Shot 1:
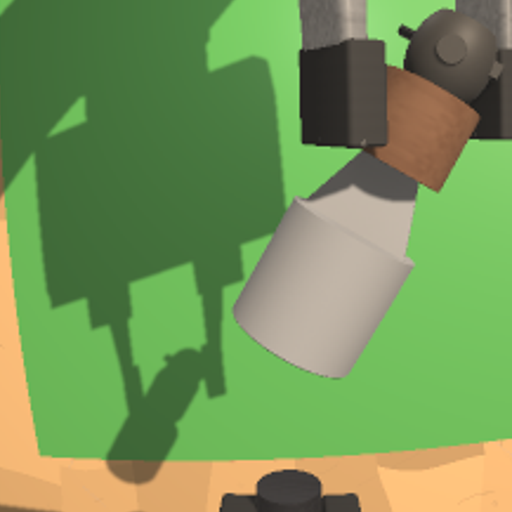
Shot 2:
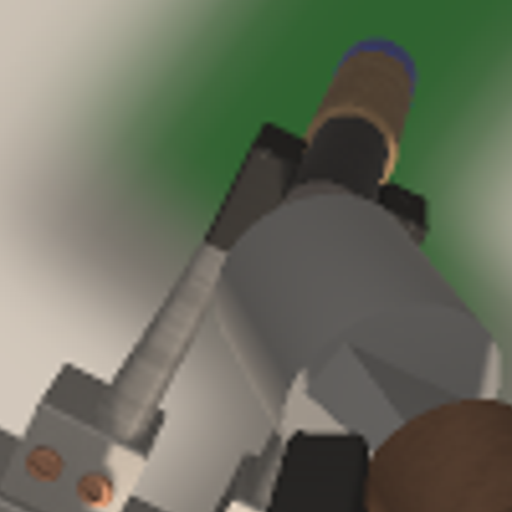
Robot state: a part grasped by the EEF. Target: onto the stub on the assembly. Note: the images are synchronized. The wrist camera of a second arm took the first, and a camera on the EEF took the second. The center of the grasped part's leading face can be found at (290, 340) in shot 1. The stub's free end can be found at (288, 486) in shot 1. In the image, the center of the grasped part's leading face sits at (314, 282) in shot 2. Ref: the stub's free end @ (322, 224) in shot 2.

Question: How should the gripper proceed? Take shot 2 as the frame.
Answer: Tilt the part's back end 30 degrees left and 4 degrees to the near side, pivoting on its leading end. Move the part 1.4 mm left and 3.6 mm to the far side. Then guide it straight on.
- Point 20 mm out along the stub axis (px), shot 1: (286, 389)
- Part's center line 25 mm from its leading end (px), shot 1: (362, 217)
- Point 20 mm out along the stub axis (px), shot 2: (301, 280)
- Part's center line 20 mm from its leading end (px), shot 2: (384, 386)
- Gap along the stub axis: 27.8 mm
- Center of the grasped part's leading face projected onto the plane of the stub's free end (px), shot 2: (341, 204)
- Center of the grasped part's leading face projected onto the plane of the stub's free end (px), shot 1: (293, 475)
